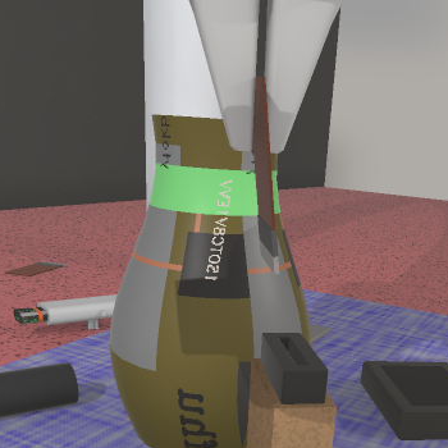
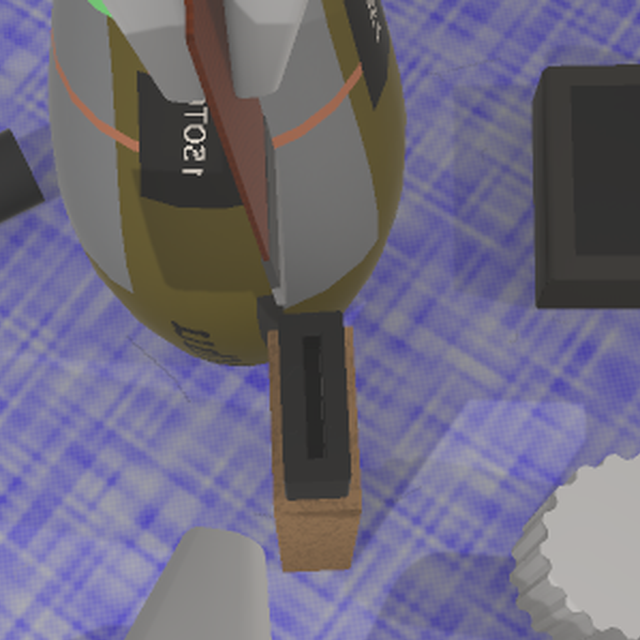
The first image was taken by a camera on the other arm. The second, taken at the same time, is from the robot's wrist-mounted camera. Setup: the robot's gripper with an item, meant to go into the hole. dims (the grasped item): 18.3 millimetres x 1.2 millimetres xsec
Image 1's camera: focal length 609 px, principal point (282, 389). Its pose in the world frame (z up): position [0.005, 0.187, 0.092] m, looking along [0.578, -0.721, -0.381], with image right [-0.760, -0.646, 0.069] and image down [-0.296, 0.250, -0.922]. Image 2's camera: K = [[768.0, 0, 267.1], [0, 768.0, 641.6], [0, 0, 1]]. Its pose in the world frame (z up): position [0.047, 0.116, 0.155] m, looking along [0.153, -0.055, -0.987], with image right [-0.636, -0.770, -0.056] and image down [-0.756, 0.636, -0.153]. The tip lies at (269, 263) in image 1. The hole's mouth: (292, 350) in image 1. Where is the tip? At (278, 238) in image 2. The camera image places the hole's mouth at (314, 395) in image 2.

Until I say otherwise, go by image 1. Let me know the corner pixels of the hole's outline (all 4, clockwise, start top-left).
(279, 337), (289, 337), (308, 365), (297, 365)
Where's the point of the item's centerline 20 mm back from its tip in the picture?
(263, 177)
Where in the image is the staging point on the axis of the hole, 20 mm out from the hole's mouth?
(299, 265)
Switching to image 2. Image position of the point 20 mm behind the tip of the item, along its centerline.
(244, 124)
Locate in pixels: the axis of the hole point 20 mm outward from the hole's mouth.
(314, 320)
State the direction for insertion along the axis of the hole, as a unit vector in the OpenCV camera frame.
[0.06, 0.15, 0.99]
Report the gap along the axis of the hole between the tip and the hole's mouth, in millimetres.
17.5 mm
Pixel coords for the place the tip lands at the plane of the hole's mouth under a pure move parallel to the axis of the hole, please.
(283, 314)
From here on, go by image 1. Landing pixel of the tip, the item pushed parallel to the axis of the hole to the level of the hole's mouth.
(265, 332)
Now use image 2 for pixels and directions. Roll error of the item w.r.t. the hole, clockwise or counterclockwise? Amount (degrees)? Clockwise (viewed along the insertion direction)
0 degrees
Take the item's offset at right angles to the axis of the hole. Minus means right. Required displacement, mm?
-4.2 mm
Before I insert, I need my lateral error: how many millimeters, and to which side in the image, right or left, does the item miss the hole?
4.2 mm, left
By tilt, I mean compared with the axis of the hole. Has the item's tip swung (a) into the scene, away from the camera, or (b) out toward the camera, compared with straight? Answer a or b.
a
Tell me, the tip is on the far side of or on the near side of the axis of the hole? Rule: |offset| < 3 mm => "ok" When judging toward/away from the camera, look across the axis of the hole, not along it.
far side
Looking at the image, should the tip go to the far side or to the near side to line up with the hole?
near side
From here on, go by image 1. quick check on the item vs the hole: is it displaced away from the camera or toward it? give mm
away from the camera, 12.3 mm
